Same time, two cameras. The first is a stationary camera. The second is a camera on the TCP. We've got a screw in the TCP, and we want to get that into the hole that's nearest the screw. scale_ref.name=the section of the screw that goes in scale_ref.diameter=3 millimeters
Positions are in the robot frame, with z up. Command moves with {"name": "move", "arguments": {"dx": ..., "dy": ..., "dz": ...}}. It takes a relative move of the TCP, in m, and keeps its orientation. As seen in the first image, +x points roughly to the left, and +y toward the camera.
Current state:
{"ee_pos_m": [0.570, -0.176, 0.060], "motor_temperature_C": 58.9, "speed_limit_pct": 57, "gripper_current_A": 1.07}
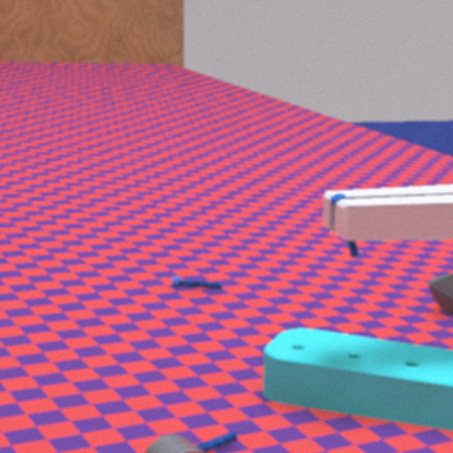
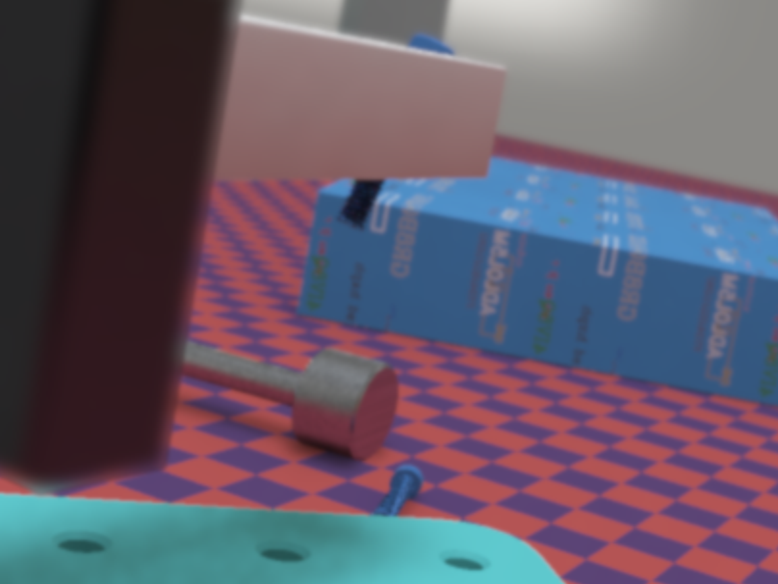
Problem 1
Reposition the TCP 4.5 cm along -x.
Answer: {"name": "move", "arguments": {"dx": -0.045, "dy": 0.000, "dz": 0.000}}
